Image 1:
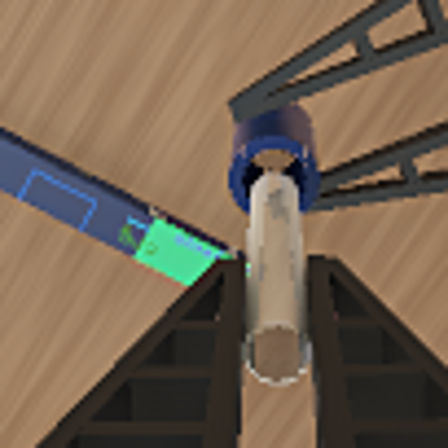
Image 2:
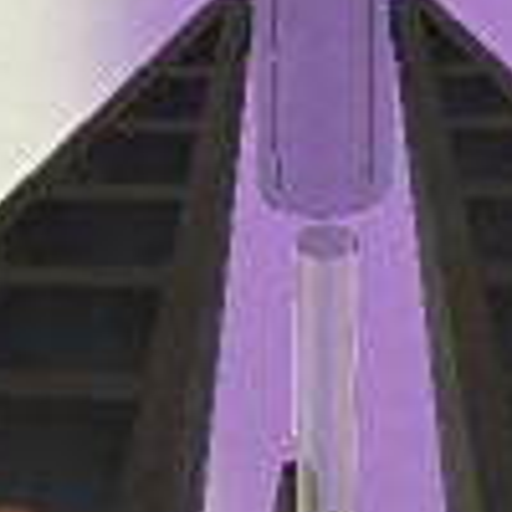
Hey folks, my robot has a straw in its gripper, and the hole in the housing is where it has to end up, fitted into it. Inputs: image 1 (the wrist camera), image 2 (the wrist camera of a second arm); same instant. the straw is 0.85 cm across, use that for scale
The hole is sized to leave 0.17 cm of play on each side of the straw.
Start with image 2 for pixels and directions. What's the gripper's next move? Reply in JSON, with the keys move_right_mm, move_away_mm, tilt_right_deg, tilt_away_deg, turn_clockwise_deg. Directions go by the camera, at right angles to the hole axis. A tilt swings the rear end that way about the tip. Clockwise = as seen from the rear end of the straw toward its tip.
{"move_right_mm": -0.3, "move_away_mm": -0.1, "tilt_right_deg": 0, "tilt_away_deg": 0, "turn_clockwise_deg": 0}
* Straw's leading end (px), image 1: (274, 195)
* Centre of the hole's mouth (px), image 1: (274, 180)
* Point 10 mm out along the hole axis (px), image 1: (274, 195)
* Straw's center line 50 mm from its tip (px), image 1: (276, 293)
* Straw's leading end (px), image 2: (326, 241)
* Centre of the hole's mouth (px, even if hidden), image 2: (323, 182)
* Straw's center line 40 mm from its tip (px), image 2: (325, 466)
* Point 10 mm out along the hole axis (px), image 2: (323, 247)
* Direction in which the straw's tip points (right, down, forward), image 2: [-0.02, -0.94, -0.35]
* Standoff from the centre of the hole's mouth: 9.2 mm
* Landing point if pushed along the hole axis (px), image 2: (325, 181)
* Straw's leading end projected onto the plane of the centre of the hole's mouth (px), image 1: (274, 181)
